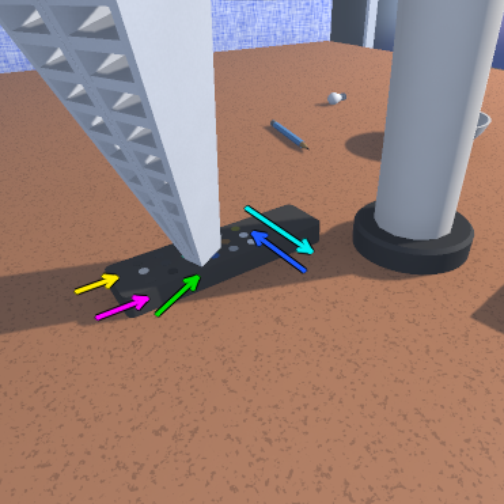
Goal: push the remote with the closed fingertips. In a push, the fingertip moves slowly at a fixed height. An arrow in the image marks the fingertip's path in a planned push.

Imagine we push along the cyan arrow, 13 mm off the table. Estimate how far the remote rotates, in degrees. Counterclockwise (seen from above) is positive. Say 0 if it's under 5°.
-41
